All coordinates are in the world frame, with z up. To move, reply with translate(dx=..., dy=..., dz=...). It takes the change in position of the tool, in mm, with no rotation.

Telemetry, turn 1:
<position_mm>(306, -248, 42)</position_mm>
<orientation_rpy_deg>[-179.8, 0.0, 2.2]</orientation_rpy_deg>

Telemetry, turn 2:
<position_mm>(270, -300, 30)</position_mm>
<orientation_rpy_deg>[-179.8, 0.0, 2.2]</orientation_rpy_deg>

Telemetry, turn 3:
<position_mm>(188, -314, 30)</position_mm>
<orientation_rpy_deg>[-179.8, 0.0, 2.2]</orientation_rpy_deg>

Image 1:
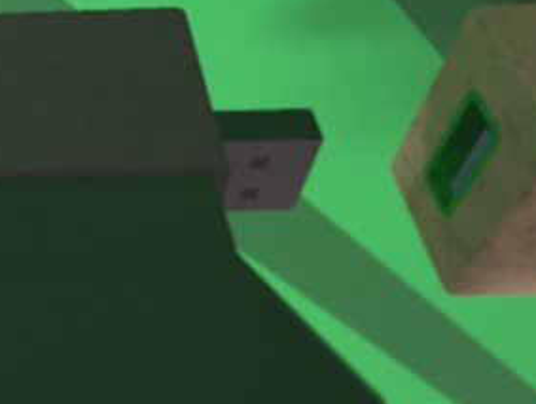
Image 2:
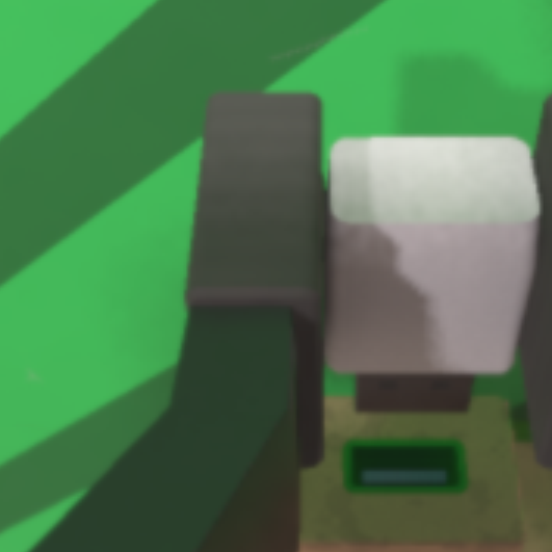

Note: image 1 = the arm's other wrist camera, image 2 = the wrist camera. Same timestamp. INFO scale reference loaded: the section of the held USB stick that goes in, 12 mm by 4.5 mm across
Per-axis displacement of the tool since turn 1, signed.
(-118, -66, -12)
